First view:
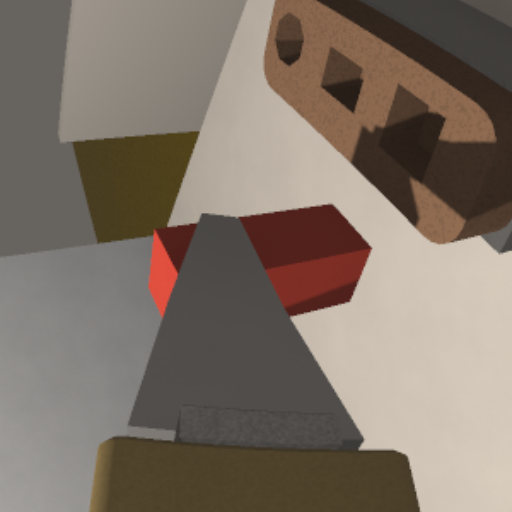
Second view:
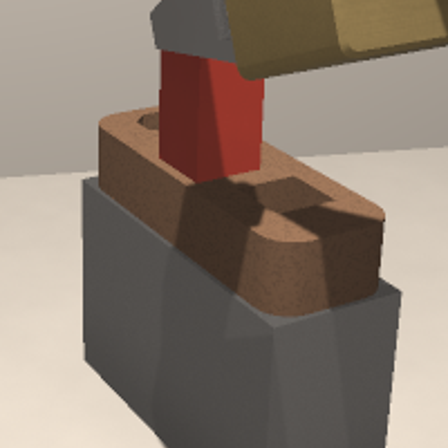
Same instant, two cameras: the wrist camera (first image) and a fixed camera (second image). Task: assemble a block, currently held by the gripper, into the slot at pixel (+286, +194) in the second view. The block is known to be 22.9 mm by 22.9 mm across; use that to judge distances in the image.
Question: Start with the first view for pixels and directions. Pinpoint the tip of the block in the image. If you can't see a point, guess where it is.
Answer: (341, 252)
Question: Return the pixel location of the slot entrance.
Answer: (410, 132)
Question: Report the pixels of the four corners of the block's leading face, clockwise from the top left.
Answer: (332, 203), (372, 248), (349, 301), (314, 256)
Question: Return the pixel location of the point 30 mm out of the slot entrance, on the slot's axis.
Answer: (336, 137)
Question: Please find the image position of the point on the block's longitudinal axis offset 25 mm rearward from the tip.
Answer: (275, 265)
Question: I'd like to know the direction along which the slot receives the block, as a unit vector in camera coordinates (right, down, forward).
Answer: [0.91, -0.12, 0.39]
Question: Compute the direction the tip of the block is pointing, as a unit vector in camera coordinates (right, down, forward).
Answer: [0.91, -0.12, 0.39]
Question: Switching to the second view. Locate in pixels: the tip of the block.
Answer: (208, 163)
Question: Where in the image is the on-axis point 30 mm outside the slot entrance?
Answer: (291, 110)
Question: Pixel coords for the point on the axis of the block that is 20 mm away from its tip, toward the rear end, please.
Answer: (210, 102)
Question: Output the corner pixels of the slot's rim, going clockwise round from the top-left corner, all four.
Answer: (237, 188), (294, 175), (336, 200), (277, 214)
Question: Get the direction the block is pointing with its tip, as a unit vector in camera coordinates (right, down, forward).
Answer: [0.00, 0.92, 0.39]
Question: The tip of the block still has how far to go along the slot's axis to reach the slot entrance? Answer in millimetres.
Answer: 21.9 mm
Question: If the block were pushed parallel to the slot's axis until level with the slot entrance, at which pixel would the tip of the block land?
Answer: (206, 227)
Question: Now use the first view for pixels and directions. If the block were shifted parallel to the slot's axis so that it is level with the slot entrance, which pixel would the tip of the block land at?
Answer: (391, 242)
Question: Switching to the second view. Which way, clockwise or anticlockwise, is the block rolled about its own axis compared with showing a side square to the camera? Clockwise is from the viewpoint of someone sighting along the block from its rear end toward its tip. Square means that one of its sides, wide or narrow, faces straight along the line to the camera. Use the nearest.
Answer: anticlockwise
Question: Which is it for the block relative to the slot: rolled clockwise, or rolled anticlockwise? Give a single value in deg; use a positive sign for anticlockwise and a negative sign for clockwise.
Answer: 0
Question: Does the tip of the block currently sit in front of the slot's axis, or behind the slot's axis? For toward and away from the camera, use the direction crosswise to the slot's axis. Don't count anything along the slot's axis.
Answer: in front
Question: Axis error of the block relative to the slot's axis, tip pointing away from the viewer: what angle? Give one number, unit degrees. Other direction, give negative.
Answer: 0
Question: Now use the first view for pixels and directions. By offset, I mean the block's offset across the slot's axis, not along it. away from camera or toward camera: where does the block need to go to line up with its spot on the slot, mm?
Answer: toward camera, 16.7 mm
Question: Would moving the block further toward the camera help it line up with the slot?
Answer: Yes
